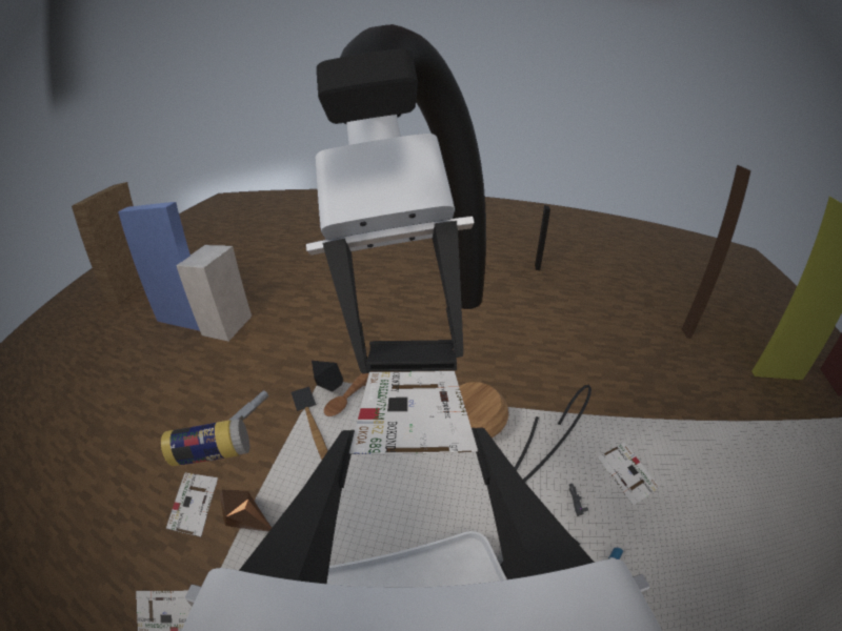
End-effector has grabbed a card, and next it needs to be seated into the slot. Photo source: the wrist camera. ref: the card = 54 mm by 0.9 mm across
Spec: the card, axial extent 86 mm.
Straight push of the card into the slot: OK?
Yes. It's lined up and straight, so guide it straight in.
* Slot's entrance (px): (411, 366)
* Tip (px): (411, 372)
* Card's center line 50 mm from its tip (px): (412, 411)
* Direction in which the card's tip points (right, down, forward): [-0.03, -0.24, 0.97]
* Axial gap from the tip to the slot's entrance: 9 mm
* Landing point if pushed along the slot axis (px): (411, 366)
